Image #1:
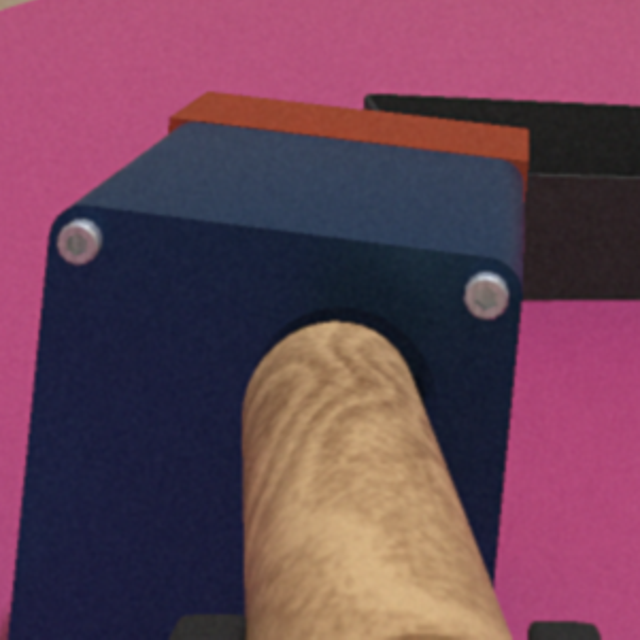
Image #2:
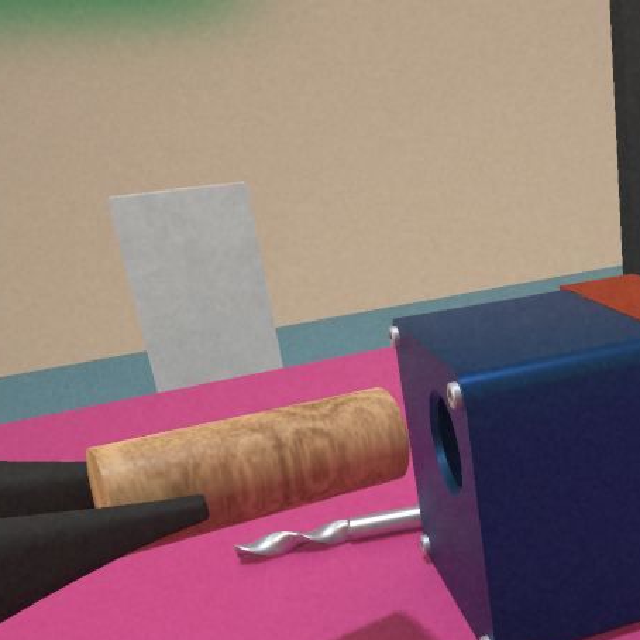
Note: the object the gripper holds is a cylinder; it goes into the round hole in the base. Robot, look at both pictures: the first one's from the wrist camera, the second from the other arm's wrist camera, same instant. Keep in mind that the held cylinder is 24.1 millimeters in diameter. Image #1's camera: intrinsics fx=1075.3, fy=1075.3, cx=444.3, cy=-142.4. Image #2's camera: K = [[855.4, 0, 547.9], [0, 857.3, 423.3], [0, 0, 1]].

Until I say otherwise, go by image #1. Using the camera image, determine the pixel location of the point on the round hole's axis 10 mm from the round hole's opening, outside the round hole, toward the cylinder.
[330, 437]
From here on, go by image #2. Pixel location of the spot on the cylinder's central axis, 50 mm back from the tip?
[184, 483]
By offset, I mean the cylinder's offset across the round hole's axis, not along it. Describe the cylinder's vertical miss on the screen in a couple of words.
Too far up
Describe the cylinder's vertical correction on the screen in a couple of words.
Move it down
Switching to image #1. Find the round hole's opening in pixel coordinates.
[342, 402]
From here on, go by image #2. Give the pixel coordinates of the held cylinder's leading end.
[386, 433]
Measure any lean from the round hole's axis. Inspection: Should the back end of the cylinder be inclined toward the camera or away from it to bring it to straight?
The back end should be inclined 16° away from the camera.
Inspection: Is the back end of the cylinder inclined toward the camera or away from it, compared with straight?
The back end is inclined 16° toward the camera.
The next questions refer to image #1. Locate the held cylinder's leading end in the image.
[330, 410]
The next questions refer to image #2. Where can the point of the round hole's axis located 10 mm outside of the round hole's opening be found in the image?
[408, 451]
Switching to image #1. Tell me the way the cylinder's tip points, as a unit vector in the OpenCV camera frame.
[-0.19, 0.05, 0.98]
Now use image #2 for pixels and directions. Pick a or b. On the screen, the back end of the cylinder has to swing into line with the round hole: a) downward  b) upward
b
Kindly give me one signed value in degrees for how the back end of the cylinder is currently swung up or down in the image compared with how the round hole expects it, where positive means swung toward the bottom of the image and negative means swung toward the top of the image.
+2°
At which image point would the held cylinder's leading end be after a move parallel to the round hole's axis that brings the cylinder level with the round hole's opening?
[442, 421]
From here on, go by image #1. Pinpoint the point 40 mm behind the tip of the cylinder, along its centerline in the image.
[364, 585]
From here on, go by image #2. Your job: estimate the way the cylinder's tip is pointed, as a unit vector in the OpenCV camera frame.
[0.79, -0.21, 0.57]
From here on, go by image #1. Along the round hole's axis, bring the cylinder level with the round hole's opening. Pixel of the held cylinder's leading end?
[347, 362]
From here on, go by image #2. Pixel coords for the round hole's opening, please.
[444, 443]
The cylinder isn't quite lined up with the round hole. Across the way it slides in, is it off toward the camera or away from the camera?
toward
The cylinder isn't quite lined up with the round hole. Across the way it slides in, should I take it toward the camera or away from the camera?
away
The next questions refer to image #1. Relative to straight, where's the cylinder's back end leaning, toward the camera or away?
It's leaning toward the camera.
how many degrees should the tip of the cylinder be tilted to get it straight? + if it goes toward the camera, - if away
+8°
